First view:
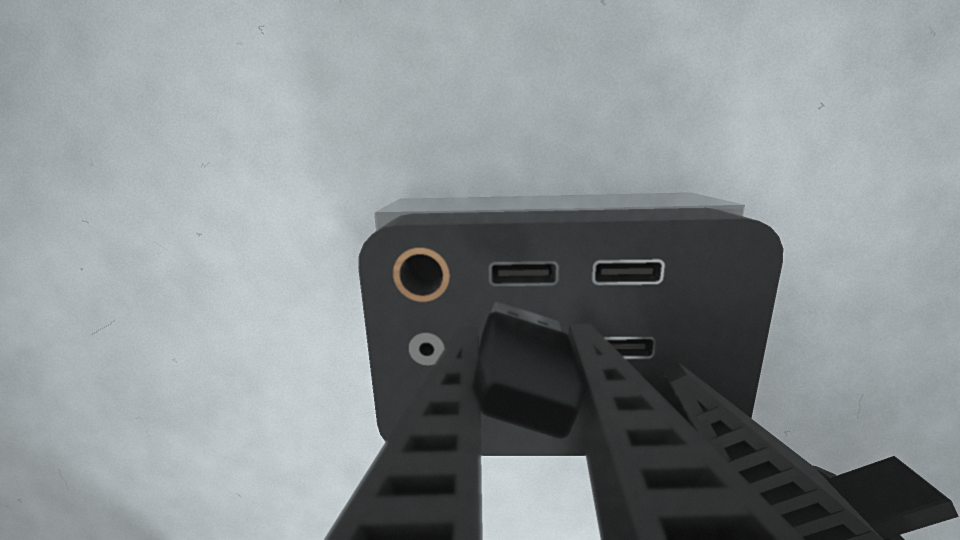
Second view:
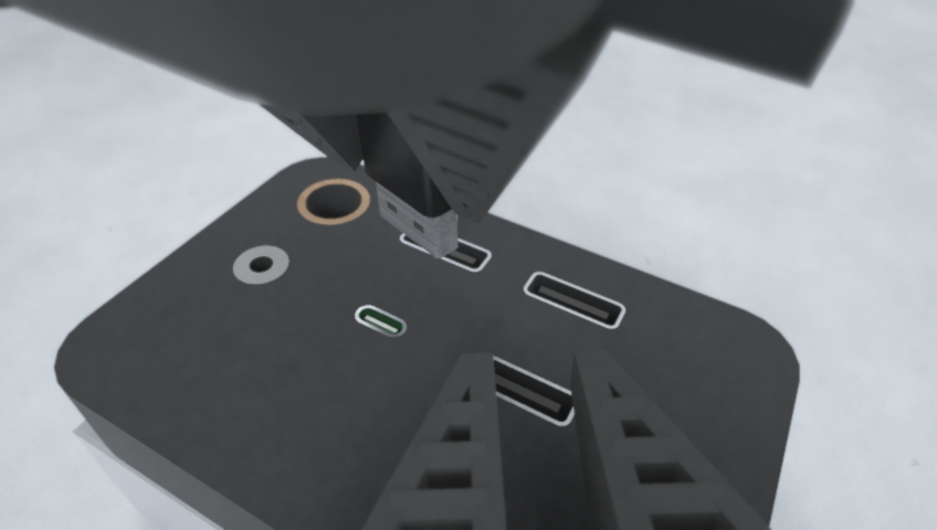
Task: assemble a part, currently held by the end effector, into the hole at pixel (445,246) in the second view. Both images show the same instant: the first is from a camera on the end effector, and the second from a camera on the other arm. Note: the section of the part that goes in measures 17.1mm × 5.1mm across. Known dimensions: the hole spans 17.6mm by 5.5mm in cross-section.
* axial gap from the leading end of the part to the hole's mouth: 10.8 mm
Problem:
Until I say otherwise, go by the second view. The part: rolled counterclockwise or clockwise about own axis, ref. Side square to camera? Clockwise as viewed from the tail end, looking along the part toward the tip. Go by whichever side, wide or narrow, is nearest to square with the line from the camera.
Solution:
counterclockwise
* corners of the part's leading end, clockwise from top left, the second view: [378, 215], [400, 203], [460, 247], [438, 260]
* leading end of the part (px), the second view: [418, 230]
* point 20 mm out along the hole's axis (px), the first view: [529, 300]
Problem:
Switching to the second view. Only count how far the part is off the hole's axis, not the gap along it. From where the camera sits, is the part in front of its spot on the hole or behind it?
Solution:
in front
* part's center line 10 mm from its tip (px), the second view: [414, 186]
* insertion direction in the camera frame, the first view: [0.03, -0.29, 0.96]
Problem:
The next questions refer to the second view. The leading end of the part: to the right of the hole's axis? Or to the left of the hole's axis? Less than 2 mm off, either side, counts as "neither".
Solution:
left
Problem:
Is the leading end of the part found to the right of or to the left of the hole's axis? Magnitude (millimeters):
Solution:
5.1 mm left
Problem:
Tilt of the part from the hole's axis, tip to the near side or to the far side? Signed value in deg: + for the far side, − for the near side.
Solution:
-1.7
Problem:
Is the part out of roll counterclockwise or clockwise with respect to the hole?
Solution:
clockwise
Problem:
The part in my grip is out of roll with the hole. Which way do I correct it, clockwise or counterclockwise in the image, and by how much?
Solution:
Counterclockwise, by 18.3°.
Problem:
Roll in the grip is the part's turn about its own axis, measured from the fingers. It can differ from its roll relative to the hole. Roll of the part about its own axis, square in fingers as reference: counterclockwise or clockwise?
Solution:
clockwise
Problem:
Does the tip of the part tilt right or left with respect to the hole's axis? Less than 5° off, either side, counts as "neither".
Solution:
neither
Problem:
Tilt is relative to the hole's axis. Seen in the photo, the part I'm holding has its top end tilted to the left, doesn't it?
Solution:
Yes
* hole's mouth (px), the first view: [523, 273]
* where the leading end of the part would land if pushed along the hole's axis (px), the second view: [419, 272]
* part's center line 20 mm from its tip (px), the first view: [526, 359]
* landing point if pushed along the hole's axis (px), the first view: [521, 303]
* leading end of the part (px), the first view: [524, 319]
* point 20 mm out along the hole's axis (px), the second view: [445, 165]
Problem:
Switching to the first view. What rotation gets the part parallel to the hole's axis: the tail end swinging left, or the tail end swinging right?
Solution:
right
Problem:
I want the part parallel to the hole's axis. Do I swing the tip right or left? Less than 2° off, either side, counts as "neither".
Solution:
left
